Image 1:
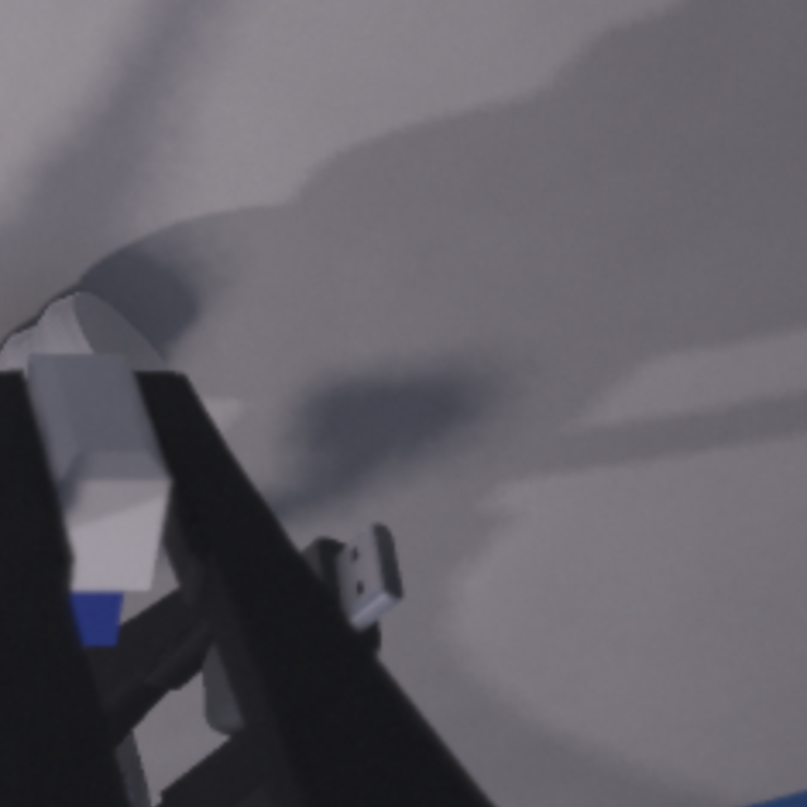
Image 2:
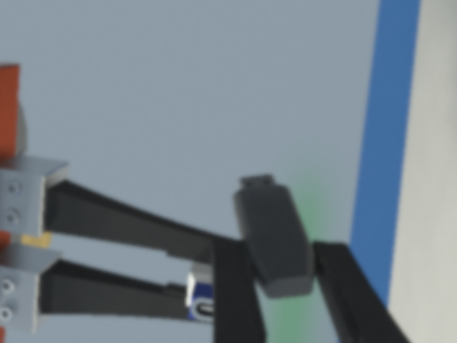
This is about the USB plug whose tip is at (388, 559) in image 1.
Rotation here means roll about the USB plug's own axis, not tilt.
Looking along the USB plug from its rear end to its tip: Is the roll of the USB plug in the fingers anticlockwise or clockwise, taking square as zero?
anticlockwise
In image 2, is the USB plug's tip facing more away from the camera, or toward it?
away
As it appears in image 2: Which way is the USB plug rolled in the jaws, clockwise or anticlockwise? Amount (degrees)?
anticlockwise, 9°
